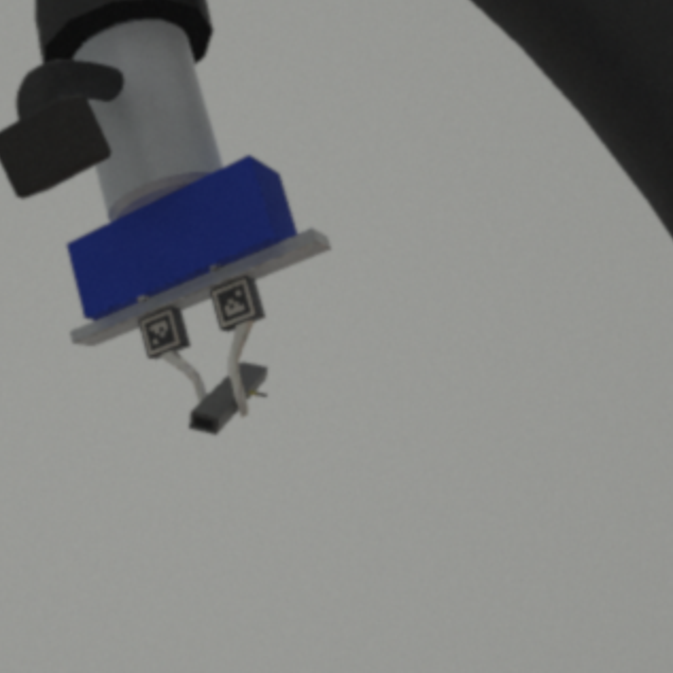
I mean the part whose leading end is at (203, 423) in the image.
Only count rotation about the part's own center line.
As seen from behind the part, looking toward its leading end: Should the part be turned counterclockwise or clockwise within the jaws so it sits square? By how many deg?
31.7° clockwise
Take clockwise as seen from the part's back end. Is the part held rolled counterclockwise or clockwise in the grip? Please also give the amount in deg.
31.7° counterclockwise
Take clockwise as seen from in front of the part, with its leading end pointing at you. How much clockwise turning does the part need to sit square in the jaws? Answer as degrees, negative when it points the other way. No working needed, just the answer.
-31.7
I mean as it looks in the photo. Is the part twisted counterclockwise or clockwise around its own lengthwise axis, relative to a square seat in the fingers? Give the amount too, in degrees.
31.7° clockwise
